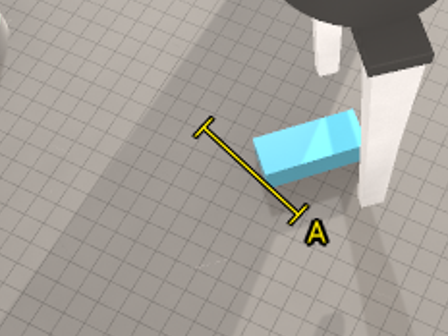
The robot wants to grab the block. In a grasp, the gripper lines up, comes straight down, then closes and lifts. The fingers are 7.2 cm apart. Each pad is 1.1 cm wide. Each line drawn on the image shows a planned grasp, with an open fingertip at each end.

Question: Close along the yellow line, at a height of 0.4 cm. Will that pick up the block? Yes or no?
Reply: No
